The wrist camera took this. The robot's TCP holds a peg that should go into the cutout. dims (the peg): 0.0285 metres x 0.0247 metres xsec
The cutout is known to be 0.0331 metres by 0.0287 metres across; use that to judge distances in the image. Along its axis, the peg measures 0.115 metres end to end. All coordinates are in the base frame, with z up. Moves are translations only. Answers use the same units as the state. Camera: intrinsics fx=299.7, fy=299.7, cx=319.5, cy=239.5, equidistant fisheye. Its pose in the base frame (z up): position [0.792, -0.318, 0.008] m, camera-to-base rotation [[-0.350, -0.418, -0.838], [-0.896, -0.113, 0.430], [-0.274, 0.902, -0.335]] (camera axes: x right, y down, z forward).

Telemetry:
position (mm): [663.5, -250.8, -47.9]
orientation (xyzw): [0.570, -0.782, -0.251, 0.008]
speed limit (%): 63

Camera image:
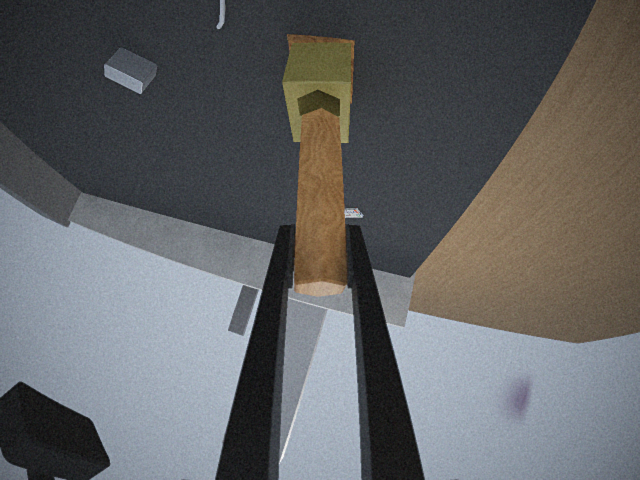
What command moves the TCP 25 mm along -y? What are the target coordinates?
[663.5, -275.8, -47.9]

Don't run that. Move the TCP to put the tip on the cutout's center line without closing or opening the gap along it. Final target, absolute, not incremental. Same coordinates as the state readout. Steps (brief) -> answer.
Now at [663.5, -250.8, -47.9]
Move by [4.5, -0.4, 0.2]
x: 663.5 + 4.5 = 668.0
y: -250.8 - 0.4 = -251.2
z: -47.9 + 0.2 = -47.7
Final answer: [668.0, -251.2, -47.7]
